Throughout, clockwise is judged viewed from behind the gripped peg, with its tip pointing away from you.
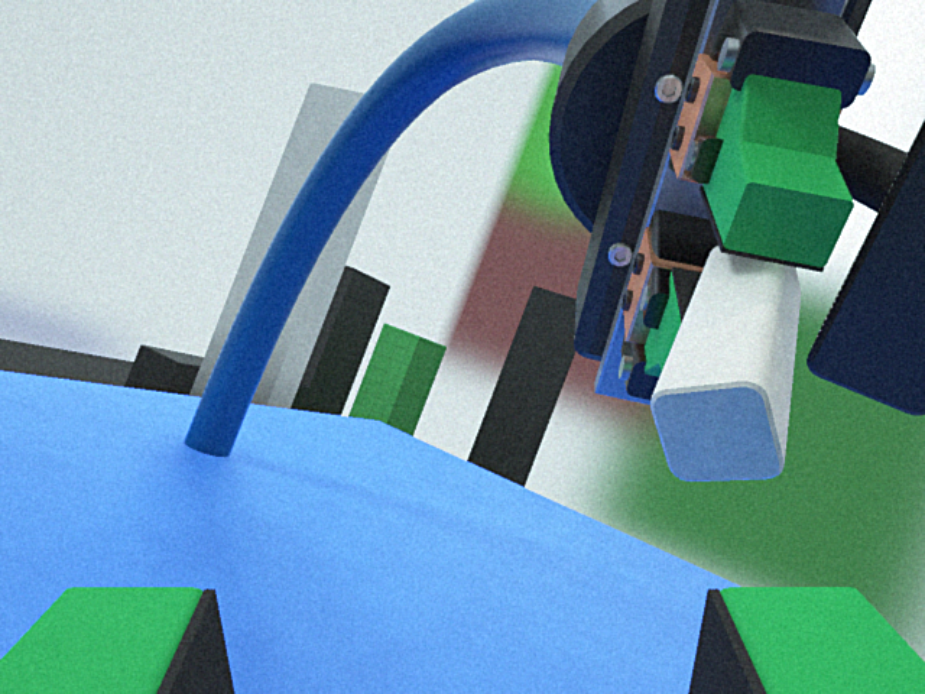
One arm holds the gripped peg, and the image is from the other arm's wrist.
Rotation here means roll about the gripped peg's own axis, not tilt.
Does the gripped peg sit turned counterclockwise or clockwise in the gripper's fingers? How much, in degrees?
clockwise, 31°

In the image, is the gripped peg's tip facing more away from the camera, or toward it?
toward

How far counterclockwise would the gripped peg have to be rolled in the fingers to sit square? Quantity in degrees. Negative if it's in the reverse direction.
31
